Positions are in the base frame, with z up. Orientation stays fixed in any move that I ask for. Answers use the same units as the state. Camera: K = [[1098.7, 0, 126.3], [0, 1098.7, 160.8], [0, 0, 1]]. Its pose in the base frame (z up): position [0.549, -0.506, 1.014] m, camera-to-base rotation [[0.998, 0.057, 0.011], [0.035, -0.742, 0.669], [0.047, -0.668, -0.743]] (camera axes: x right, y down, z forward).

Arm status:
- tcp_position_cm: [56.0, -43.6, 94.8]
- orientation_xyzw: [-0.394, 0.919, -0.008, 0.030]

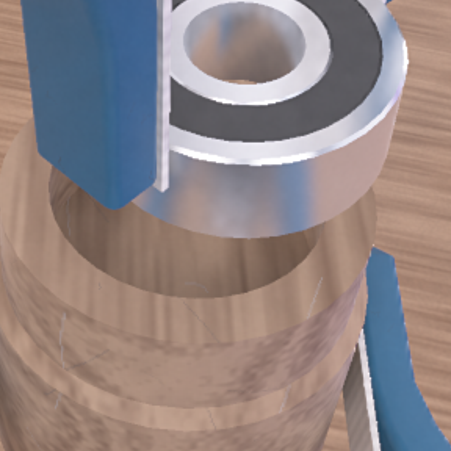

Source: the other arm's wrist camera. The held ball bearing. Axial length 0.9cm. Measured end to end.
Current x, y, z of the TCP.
[56.0, -43.6, 94.8]
